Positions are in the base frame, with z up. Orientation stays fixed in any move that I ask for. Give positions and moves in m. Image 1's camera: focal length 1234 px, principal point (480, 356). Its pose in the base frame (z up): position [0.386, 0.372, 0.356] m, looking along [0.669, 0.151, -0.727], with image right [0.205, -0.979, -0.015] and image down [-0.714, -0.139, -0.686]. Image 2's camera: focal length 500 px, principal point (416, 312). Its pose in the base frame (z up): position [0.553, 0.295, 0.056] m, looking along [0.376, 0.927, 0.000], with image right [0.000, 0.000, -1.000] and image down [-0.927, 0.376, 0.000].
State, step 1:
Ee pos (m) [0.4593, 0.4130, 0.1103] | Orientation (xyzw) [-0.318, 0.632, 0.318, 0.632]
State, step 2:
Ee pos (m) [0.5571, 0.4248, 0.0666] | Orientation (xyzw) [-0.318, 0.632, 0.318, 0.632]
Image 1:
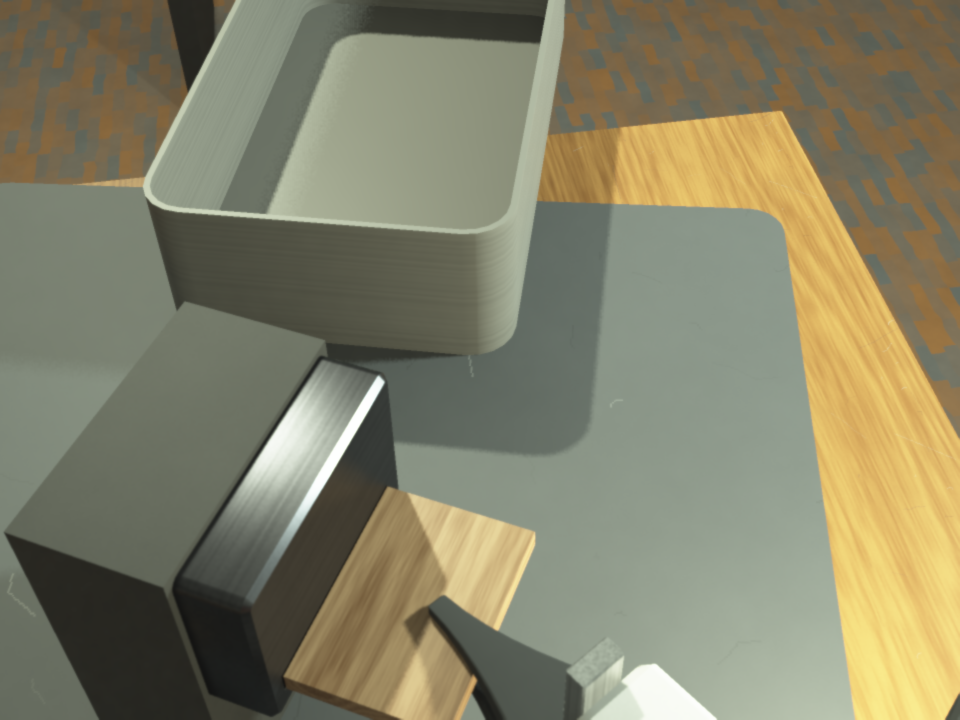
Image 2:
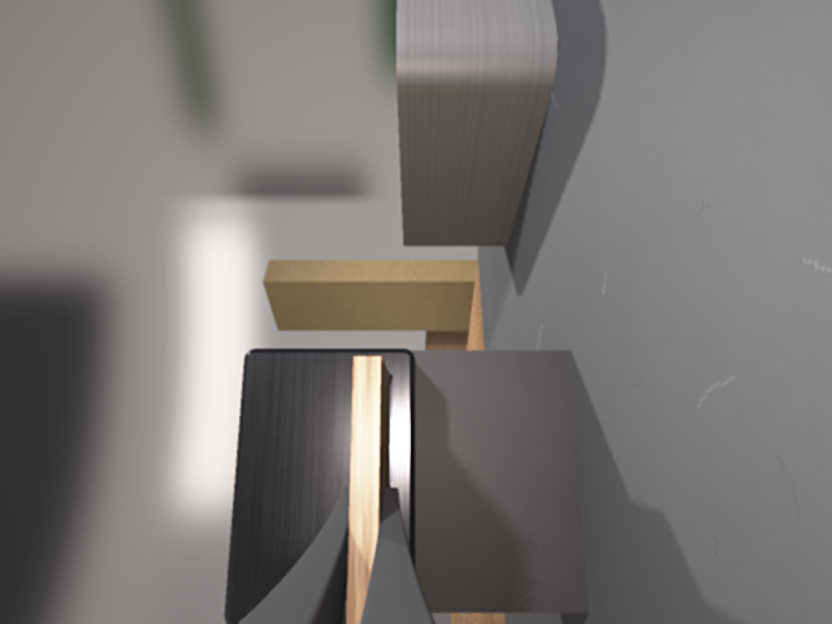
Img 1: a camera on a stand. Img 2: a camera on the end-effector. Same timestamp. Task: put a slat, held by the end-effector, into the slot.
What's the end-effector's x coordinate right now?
0.5571

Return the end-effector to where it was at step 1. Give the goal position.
[0.4593, 0.4130, 0.1103]

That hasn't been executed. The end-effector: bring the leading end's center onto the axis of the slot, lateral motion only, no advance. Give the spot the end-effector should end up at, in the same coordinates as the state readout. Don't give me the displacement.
[0.5571, 0.4248, 0.0666]
